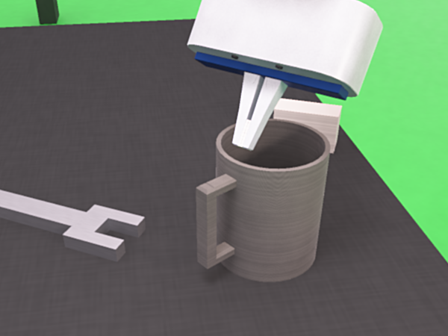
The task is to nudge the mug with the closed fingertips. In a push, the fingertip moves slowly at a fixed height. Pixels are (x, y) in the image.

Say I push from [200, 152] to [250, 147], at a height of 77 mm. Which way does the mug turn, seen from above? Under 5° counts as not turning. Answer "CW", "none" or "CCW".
CW

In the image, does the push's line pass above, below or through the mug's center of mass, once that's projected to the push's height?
Above it
